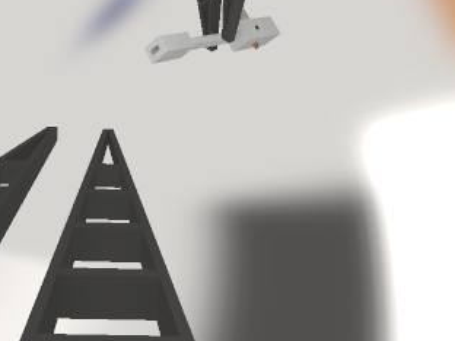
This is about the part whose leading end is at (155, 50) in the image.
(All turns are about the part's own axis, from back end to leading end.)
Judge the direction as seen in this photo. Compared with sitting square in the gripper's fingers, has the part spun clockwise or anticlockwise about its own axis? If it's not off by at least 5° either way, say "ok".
Anticlockwise
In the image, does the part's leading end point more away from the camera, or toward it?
Toward
